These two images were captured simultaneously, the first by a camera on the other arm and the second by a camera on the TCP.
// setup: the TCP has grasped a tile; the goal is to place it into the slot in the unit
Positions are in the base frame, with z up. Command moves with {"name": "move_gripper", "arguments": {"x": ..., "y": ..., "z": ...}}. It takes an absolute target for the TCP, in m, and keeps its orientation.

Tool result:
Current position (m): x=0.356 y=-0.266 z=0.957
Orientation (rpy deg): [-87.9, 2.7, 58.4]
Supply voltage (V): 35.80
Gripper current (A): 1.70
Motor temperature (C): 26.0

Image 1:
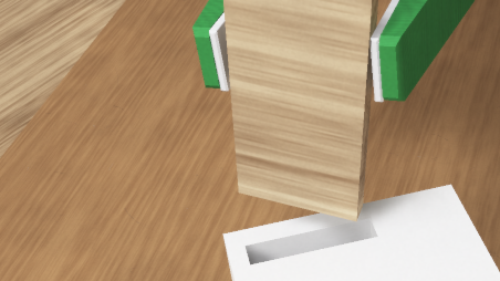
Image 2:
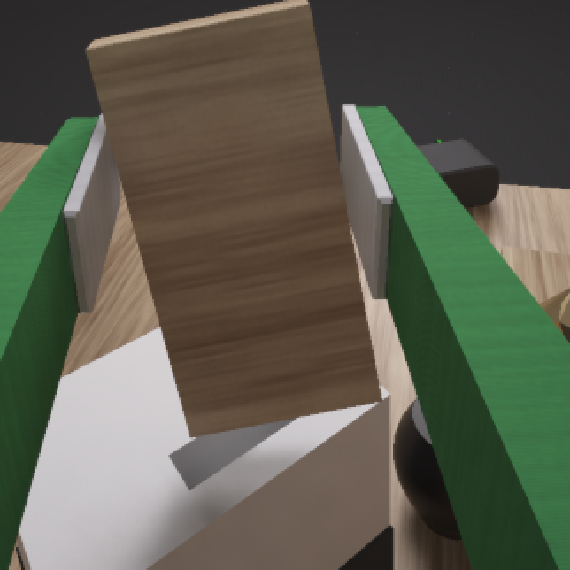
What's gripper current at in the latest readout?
1.70 A

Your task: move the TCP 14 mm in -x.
{"name": "move_gripper", "arguments": {"x": 0.342, "y": -0.266, "z": 0.957}}

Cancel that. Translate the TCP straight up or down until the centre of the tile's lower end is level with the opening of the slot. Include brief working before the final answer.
Now at x=0.356 y=-0.266 z=0.957
Move by x=0.000 y=0.000 z=-0.009
x: 0.356 + 0.000 = 0.356
y: -0.266 + 0.000 = -0.266
z: 0.957 - 0.009 = 0.948
=> {"name": "move_gripper", "arguments": {"x": 0.356, "y": -0.266, "z": 0.948}}
